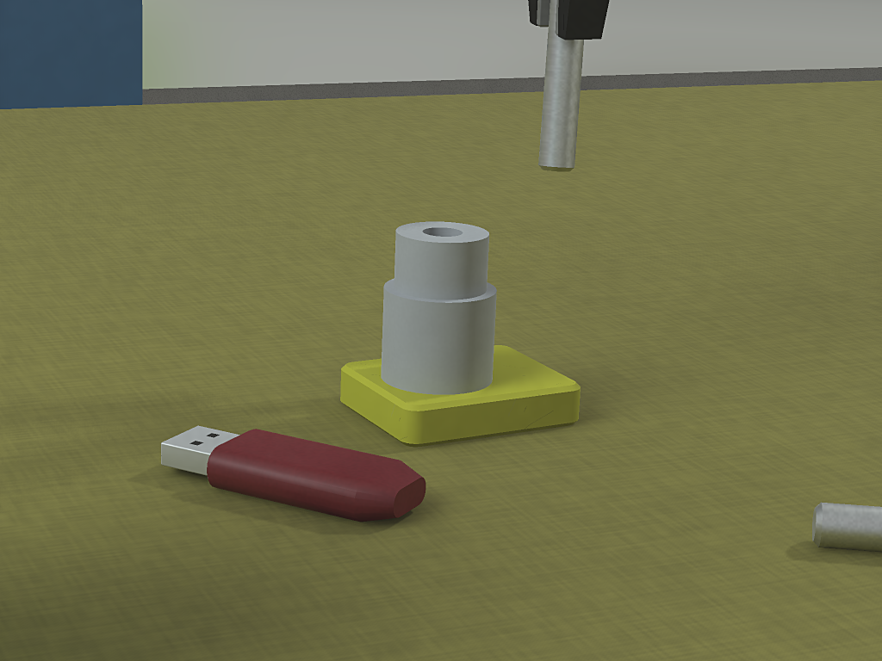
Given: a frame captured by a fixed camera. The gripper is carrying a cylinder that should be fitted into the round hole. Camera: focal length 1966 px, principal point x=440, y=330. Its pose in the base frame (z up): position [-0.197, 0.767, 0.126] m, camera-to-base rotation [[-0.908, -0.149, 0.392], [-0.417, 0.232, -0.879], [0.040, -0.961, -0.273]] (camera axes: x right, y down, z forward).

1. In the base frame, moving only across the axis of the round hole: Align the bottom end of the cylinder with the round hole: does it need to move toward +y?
yes

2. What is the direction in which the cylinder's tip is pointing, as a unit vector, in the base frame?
[-0.03, 0.13, -0.99]

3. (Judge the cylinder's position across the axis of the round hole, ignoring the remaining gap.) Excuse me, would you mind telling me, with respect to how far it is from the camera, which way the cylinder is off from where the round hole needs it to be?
Too far from the camera

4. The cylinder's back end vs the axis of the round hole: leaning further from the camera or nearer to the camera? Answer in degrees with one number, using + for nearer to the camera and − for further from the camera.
-7.9

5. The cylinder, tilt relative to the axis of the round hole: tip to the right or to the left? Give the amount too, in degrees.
1.2° left

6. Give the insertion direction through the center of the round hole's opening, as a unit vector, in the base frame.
[0.00, 0.00, -1.00]
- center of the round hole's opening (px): x=442, y=232
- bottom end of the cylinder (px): x=556, y=170
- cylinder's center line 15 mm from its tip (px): x=561, y=100
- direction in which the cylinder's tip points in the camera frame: [-0.07, 0.99, 0.14]
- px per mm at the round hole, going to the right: 5.0
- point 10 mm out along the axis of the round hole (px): x=444, y=182
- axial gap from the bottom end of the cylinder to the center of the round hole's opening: 6.9 mm
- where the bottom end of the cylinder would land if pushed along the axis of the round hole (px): x=554, y=202
